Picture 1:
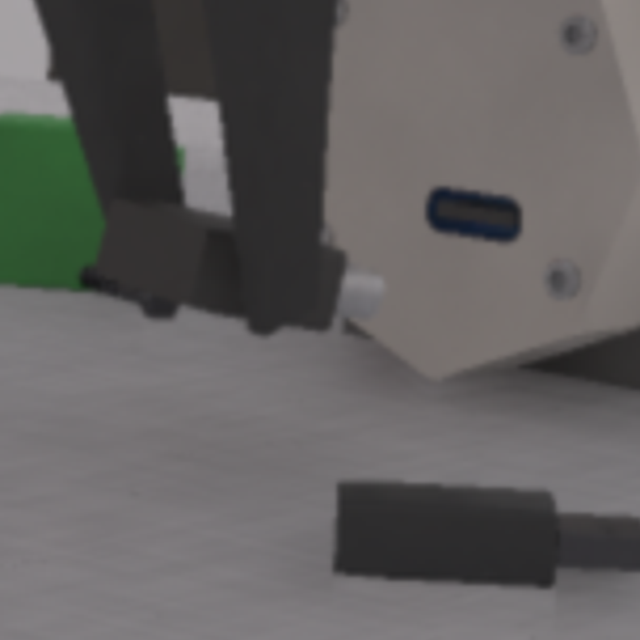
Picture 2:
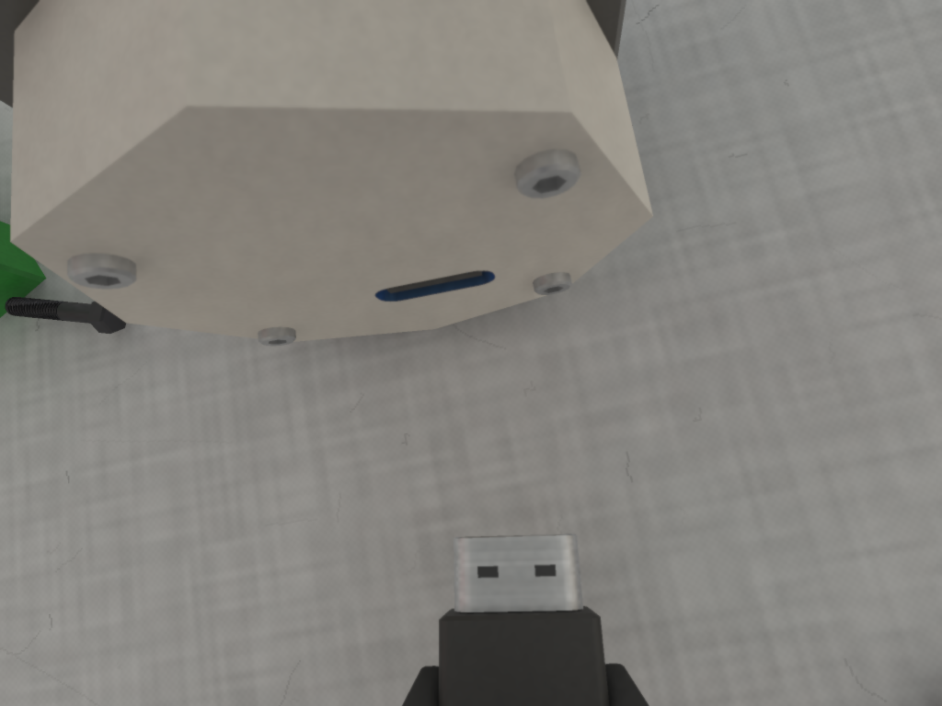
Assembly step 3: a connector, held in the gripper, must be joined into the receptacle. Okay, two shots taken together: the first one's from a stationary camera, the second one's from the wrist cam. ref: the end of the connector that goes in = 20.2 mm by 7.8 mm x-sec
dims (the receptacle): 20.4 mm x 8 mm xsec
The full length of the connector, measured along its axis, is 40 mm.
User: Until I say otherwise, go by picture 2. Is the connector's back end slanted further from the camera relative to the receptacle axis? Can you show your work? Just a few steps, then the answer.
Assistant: If it were straight, the connector would be seen about 99° from end-on
It's seen about 89° from end-on
Its back end leans 99 - 89 = 10° nearer to the camera, so its tip points further from the camera
Answer: no
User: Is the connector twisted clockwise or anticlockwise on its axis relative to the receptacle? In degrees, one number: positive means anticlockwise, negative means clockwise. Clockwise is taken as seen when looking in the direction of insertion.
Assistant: -6
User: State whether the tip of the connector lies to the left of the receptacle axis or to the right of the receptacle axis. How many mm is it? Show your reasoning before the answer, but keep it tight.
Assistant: Tip at (514, 535), receptacle at (435, 286)
Gap along the axis ≈ 42.4 mm
Pushed straight in, it lands at (476, 292)
Its miss has a component of 39.8 px to the right
Scale that way ≈ 5.73 px/mm
Offset = 39.8 / 5.73 = 6.9 mm
Answer: 6.9 mm right
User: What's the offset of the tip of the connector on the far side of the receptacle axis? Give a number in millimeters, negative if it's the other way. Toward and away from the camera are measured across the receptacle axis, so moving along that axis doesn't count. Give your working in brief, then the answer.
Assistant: Picture 2: tip at (514, 535), receptacle at (435, 286)
Picture 1: tip at (338, 284), receptacle at (473, 214)
Let g be the gap along the axis, d the offset away from picture 2's camera, and s the offset to the right in picture 2
s ≈ 6.9 mm
In picture 2 it looks 42.3 mm out along the axis: 0.95 g + 0.31 d - 0.01 s = 42.3
In picture 1 it looks 8.8 mm across the axis (down is positive): 0.94 d + 0.33 s = 8.8
Solving: g = 42.3 mm, d = 6.9 mm
Answer: 6.9
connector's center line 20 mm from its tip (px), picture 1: (247, 268)
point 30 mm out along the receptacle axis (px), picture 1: (362, 225)
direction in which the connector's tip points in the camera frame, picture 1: [0.66, 0.21, 0.72]
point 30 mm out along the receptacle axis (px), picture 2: (460, 467)
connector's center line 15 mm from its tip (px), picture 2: (519, 637)
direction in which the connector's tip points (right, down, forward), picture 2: [-0.02, -0.93, 0.36]
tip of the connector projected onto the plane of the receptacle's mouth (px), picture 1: (498, 265)
